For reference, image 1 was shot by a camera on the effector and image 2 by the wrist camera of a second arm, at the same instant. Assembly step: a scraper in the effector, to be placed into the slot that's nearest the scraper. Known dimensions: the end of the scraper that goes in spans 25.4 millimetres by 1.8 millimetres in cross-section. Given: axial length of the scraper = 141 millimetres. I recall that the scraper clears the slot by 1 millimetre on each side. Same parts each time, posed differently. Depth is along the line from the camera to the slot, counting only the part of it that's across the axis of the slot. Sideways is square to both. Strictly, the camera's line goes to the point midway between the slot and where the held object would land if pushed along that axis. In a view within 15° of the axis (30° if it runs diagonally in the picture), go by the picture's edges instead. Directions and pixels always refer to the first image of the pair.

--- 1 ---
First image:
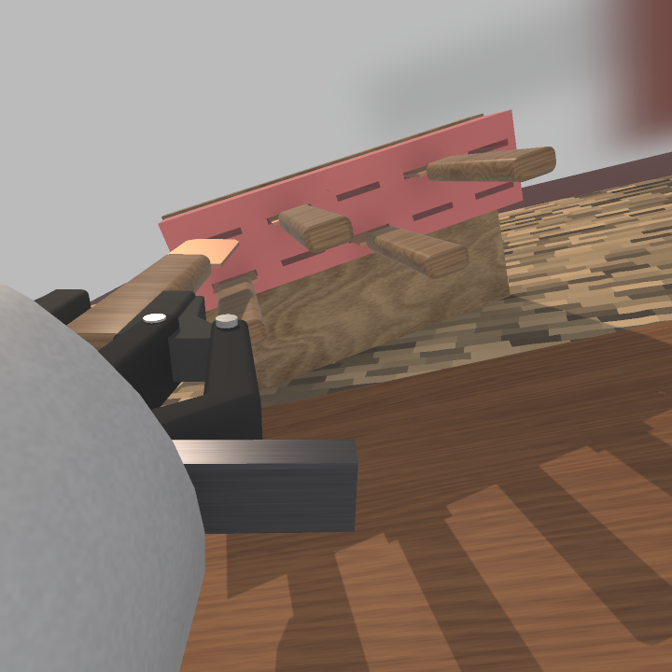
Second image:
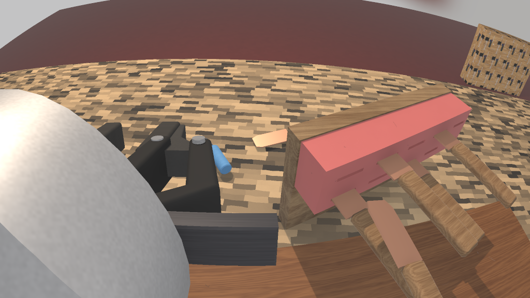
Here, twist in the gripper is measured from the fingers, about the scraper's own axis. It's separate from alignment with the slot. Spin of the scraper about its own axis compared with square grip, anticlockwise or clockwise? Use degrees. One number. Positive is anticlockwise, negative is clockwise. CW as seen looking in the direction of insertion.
0

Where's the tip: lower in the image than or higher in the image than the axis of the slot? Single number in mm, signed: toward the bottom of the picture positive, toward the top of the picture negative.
-3

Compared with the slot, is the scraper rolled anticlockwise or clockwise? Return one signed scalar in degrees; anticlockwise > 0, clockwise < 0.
-18

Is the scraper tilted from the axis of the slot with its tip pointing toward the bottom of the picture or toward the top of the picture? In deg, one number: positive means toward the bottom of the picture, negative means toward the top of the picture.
-3

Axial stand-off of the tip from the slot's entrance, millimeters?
31 mm

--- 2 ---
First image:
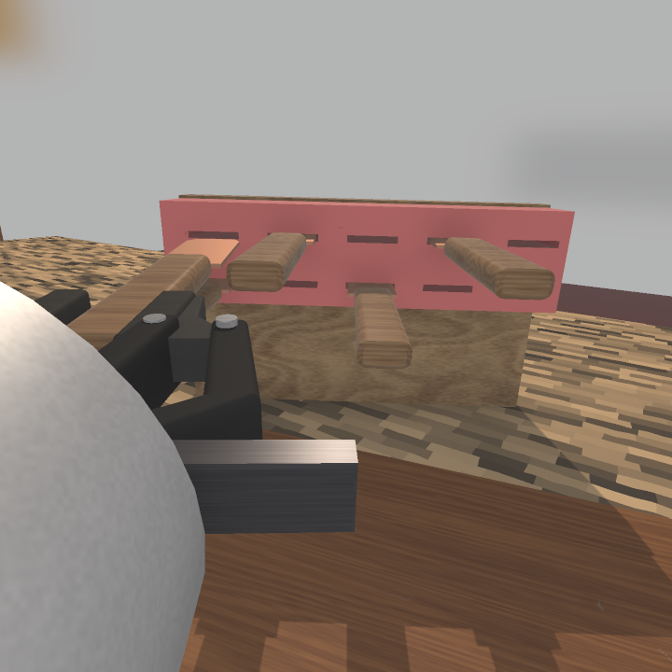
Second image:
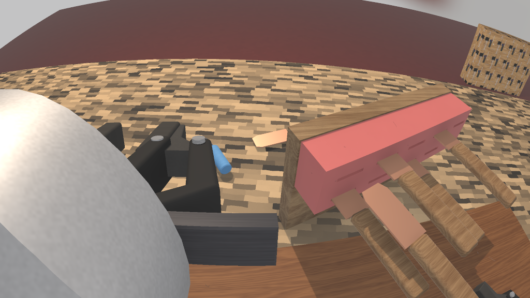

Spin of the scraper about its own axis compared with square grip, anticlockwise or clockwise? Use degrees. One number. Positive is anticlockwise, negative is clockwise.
0

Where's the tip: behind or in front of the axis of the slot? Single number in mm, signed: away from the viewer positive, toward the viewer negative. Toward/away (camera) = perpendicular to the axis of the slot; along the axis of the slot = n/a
-6

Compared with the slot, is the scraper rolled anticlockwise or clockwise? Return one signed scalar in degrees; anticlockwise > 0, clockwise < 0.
0

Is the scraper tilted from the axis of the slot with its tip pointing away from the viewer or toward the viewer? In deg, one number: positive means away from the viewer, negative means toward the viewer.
2

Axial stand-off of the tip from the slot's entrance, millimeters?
18 mm

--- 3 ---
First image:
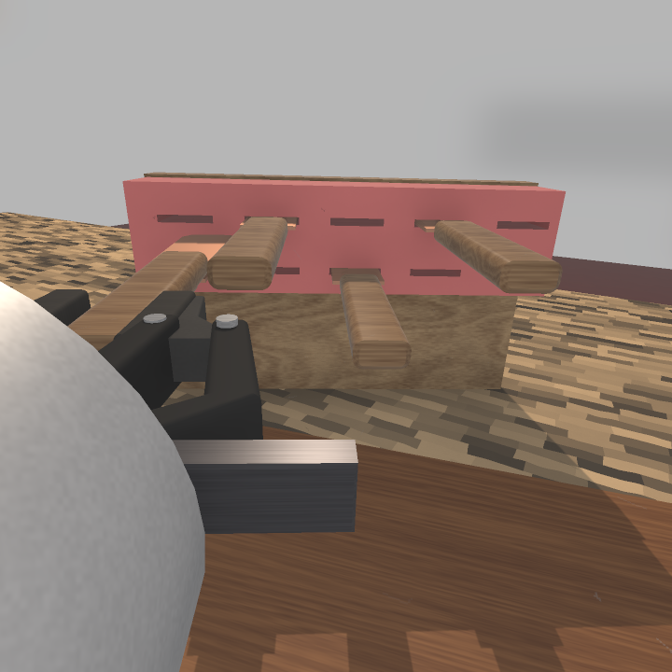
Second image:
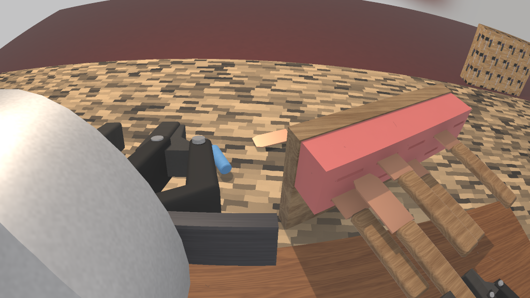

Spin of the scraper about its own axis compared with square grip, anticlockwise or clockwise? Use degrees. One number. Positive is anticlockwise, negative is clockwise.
0

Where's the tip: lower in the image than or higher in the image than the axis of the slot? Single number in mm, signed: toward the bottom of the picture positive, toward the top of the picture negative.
8

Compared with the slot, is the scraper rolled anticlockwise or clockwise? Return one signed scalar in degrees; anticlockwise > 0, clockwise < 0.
0

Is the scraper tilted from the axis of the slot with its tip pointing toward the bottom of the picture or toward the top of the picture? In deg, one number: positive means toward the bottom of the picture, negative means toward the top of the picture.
-1

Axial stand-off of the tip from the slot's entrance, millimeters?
2 mm

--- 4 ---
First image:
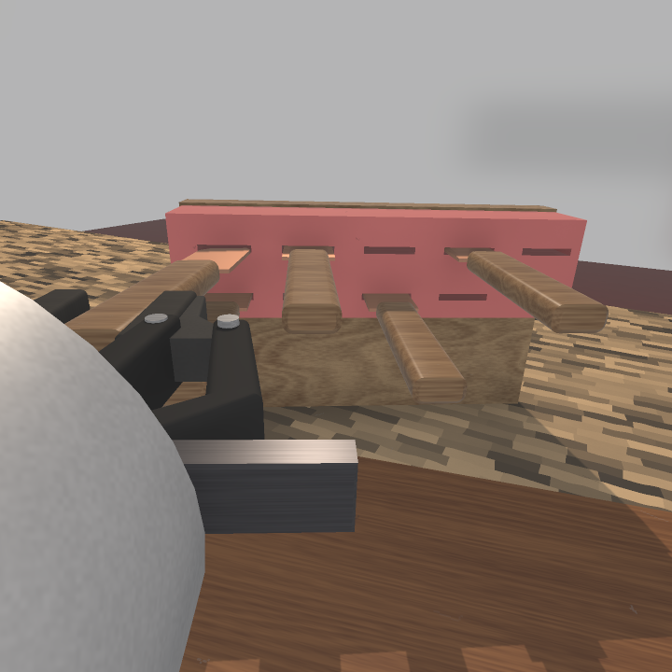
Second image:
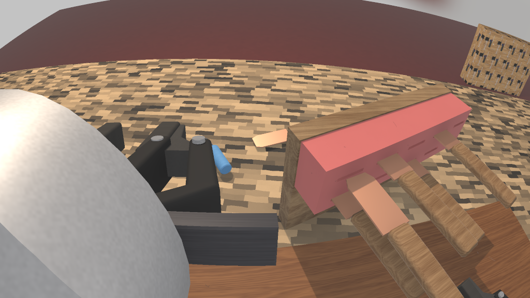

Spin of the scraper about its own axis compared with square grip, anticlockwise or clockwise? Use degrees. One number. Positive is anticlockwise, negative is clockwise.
2

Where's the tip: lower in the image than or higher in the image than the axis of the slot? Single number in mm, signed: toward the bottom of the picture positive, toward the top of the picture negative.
0

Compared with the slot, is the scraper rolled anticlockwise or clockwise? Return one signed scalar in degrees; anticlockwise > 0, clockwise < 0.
2

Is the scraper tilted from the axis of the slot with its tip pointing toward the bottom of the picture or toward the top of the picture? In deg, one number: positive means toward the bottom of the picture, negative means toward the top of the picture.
2

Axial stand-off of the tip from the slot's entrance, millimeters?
3 mm

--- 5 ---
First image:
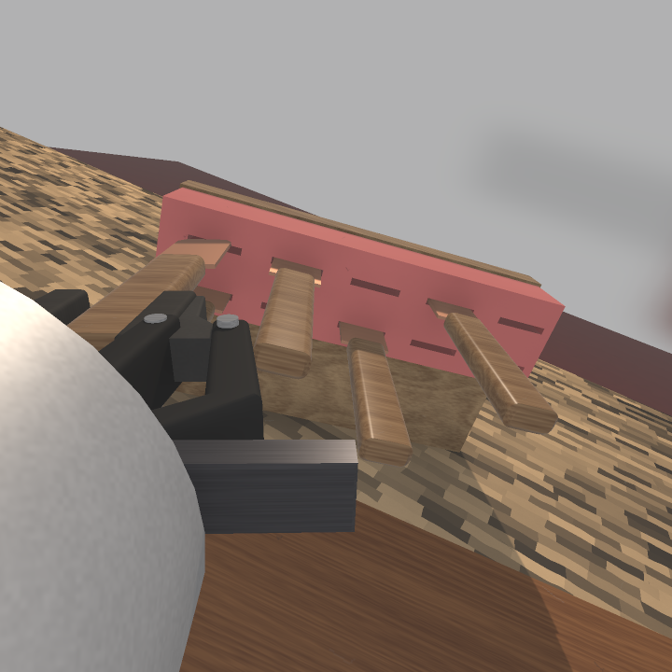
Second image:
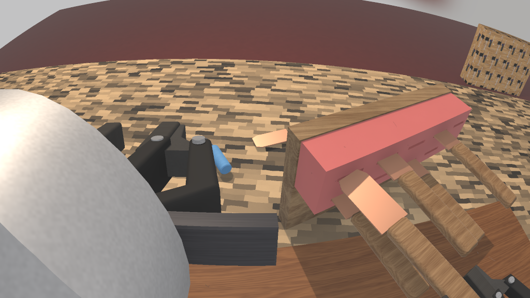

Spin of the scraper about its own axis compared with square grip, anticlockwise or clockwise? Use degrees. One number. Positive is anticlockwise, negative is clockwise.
-1

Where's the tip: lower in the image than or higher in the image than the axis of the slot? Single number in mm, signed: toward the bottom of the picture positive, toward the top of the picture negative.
-3

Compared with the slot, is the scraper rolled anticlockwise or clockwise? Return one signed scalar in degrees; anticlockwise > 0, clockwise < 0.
13

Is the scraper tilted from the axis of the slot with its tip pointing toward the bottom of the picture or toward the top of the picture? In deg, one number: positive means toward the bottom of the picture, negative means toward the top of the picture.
2

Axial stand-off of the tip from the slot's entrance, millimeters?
1 mm
